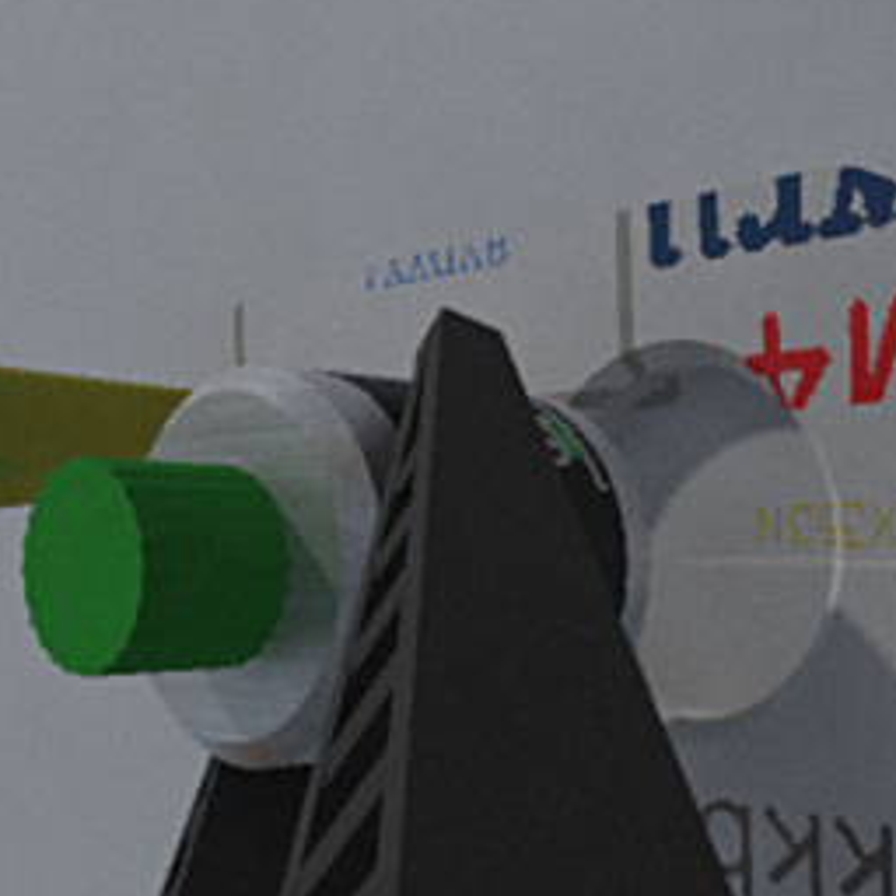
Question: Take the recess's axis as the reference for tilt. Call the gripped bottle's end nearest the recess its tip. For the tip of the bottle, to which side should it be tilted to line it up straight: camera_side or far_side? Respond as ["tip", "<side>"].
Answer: ["tip", "camera_side"]
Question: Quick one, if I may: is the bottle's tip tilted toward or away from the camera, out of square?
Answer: Away
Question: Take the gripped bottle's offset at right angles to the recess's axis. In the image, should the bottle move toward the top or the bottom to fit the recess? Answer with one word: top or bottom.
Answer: top
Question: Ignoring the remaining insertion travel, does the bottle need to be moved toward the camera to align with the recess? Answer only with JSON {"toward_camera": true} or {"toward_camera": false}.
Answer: {"toward_camera": true}
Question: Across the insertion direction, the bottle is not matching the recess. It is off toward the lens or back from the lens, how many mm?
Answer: Back from the lens, 7 mm.
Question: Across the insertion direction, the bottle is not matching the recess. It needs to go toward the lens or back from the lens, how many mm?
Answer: Toward the lens, 7 mm.
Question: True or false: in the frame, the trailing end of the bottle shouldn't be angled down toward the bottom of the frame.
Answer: False
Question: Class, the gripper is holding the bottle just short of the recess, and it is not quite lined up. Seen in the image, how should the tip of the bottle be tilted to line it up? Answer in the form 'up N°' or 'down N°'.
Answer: up 2°
